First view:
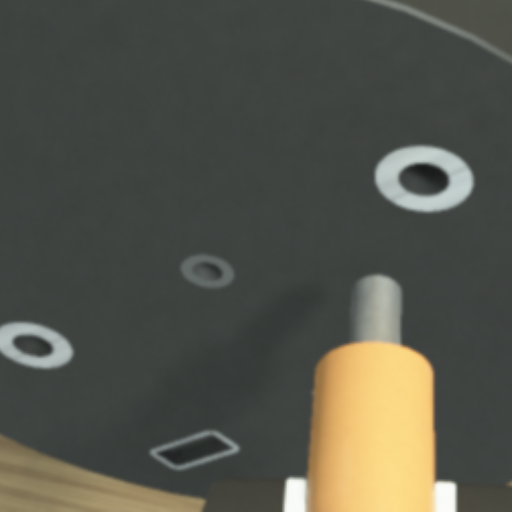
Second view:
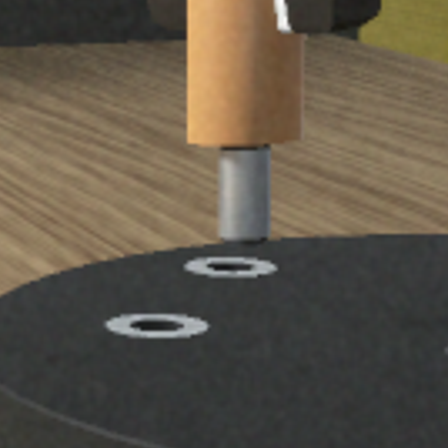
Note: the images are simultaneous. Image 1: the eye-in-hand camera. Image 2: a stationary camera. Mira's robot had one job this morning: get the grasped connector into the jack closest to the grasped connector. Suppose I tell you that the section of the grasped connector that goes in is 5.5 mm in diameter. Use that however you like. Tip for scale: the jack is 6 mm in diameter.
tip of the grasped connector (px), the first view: [376, 284]
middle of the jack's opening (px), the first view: [423, 179]
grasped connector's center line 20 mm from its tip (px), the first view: [371, 459]
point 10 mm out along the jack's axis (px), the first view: [418, 252]
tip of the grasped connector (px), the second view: [244, 243]
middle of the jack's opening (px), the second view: [156, 325]
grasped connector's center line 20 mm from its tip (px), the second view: [245, 53]
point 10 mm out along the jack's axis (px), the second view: [160, 234]
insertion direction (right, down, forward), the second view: [0.01, 0.94, 0.34]
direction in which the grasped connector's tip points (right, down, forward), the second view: [0.04, 0.96, 0.28]
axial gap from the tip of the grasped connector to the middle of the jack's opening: 9.0 mm
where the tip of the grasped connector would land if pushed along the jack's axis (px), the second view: [240, 325]
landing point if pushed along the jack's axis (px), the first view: [383, 220]
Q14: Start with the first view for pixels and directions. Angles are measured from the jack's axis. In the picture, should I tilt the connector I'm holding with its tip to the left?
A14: No
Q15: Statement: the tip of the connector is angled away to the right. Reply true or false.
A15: false
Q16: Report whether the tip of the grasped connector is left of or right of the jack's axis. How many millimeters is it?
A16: left, 4.2 mm
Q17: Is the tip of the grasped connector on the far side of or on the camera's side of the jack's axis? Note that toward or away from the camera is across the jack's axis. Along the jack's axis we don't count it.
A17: far side
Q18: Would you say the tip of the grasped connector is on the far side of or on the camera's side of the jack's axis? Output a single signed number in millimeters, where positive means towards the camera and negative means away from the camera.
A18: -8.1
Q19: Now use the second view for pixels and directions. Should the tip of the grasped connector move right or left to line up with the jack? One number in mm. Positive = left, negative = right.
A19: 9.0
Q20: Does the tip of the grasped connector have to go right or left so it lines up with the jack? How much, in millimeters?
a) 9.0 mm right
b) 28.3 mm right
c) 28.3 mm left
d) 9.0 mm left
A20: d
